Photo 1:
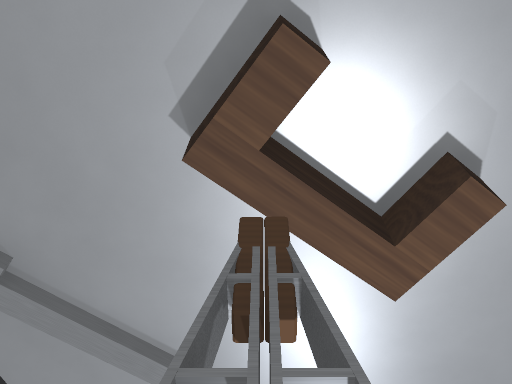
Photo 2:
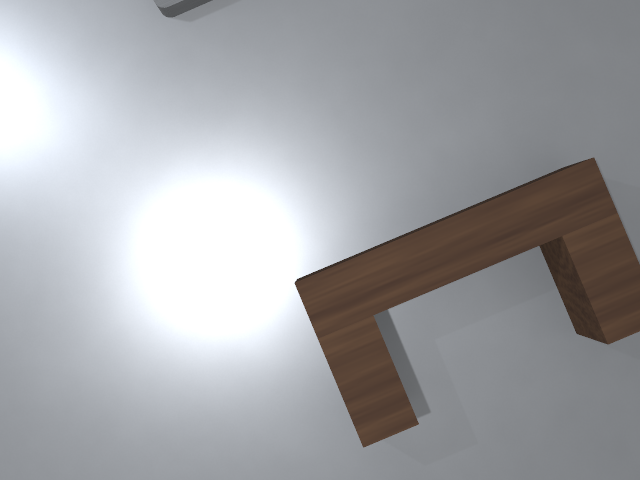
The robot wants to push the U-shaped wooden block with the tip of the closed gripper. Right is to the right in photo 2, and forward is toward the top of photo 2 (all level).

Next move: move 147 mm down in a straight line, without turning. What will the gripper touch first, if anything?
The U-shaped wooden block
